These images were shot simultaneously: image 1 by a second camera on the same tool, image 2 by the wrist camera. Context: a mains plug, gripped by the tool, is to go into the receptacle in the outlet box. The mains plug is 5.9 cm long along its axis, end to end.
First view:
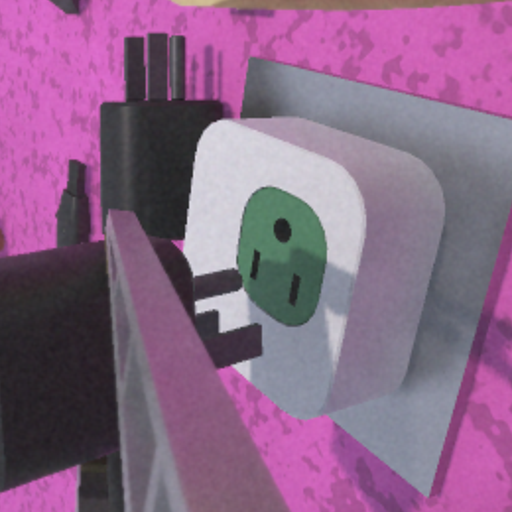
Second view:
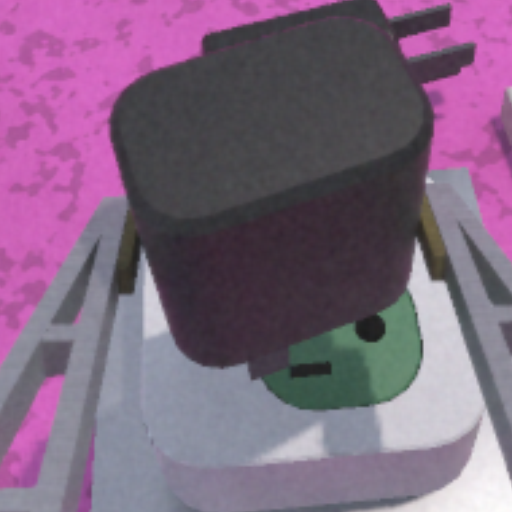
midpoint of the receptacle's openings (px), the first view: [277, 255]
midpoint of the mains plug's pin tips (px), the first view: [237, 306]
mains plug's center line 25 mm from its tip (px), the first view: [137, 332]
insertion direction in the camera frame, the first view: [0.89, -0.07, 0.45]
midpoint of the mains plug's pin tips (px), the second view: [286, 321]
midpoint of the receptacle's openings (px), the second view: [336, 330]
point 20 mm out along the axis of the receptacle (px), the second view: [336, 271]
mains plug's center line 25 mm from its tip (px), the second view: [280, 249]
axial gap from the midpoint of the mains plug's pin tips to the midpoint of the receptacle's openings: 12.0 mm
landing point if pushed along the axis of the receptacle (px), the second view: [288, 354]
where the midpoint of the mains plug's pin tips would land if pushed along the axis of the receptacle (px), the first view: [282, 298]
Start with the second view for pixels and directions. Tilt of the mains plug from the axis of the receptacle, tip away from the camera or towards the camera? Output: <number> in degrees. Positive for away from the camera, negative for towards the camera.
4
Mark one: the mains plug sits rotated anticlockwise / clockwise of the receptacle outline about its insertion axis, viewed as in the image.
anticlockwise
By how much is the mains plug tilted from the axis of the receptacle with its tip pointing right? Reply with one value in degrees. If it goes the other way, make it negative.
0
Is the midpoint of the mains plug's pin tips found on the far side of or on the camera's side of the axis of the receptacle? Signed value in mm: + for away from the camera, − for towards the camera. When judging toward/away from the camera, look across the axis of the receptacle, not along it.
-4.1
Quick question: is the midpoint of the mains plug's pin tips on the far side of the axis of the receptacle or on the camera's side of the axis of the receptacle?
camera's side
